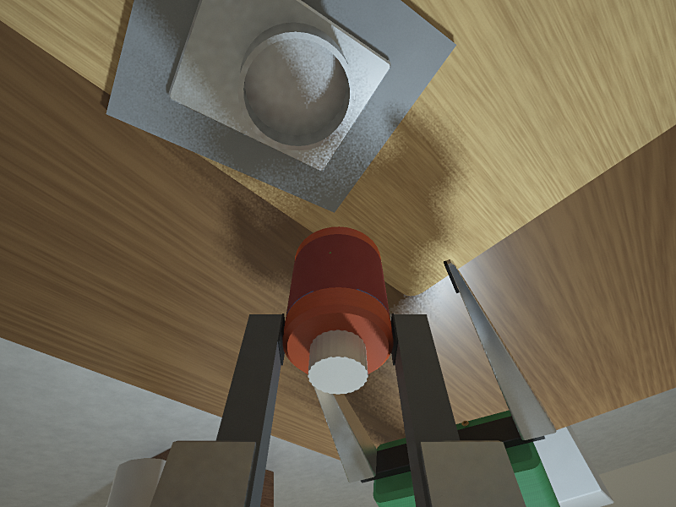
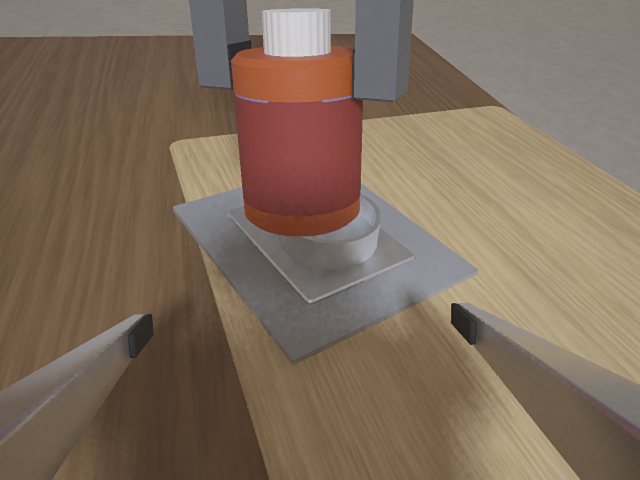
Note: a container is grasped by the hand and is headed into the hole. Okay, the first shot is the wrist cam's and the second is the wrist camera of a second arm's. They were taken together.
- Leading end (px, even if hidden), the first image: (337, 260)
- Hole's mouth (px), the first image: (297, 97)
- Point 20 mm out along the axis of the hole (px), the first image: (300, 115)
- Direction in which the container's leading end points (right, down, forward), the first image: [0.00, -0.58, 0.81]
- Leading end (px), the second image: (302, 213)
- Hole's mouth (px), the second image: (330, 212)
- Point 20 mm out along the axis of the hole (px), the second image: (332, 179)
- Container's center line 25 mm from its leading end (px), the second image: (300, 147)
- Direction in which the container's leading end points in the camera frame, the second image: [0.01, 0.88, 0.47]
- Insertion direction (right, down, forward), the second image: [-0.05, 0.79, 0.61]
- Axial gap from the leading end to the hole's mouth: 42.5 mm
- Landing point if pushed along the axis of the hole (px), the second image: (299, 297)
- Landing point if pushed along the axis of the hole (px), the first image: (328, 210)
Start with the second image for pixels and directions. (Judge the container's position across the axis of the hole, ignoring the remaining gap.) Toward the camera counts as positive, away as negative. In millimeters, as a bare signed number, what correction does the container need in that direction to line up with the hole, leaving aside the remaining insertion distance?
-65.1
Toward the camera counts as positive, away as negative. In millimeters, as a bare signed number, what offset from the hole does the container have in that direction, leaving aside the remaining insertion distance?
65.1
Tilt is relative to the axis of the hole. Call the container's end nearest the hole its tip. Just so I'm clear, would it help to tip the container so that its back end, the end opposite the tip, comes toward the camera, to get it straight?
Yes
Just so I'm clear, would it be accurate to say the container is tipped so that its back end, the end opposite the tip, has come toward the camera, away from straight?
No
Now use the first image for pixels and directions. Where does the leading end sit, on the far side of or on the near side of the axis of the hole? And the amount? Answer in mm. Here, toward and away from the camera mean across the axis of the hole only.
65.9 mm to the far side
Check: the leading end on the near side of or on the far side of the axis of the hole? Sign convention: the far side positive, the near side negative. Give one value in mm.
+65.9
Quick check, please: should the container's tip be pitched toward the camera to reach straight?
Yes
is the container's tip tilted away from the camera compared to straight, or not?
yes
